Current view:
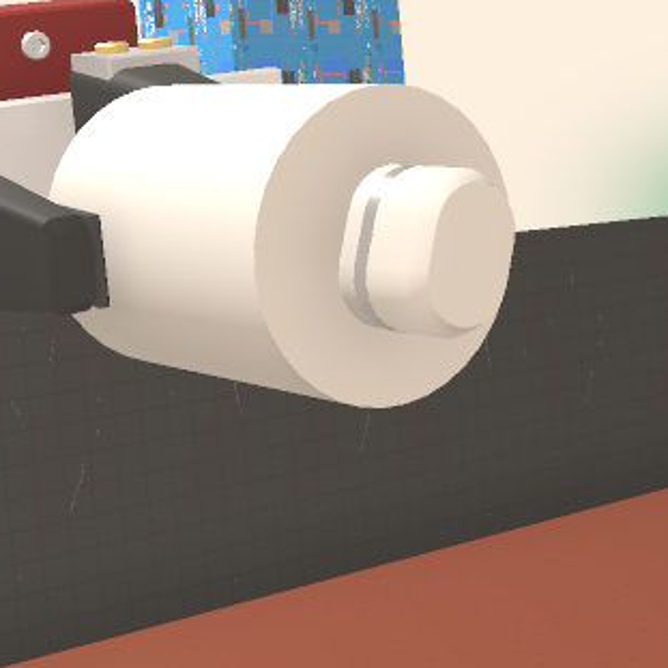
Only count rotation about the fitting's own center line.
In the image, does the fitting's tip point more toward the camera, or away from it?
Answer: Toward
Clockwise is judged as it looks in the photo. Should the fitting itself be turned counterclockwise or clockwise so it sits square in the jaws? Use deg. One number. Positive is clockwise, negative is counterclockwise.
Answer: -20
